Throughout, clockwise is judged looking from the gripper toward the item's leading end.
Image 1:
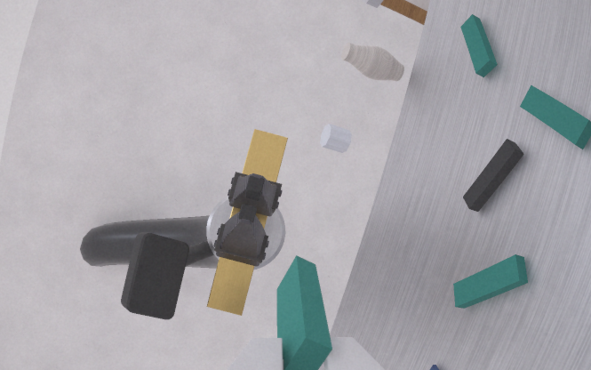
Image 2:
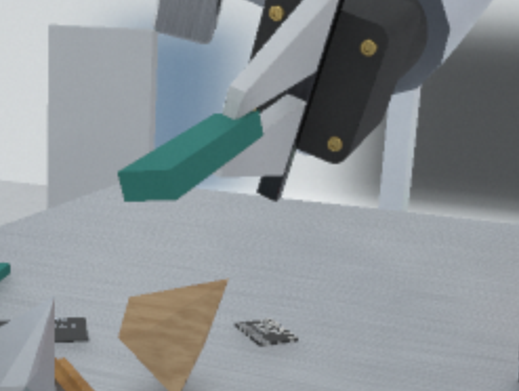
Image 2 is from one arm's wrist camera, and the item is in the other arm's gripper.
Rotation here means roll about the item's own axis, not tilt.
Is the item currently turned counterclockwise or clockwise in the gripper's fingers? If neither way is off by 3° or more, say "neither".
clockwise

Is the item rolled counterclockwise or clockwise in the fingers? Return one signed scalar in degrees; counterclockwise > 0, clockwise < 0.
-27.0
